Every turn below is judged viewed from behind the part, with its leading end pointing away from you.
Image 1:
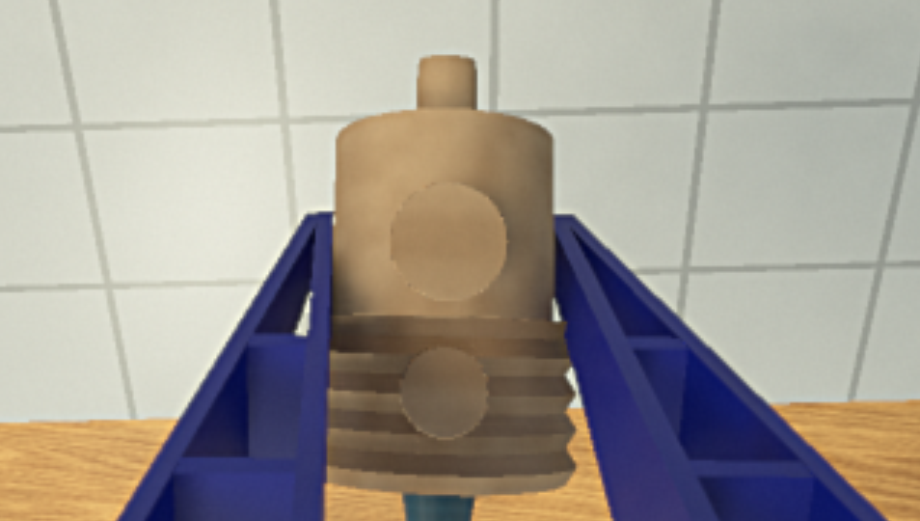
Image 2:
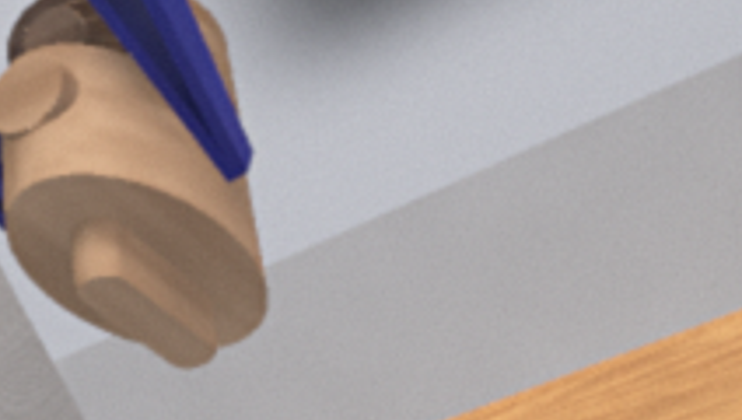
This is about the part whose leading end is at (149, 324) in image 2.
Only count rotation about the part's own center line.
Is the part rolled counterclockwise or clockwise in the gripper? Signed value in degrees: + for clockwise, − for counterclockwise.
-2.8
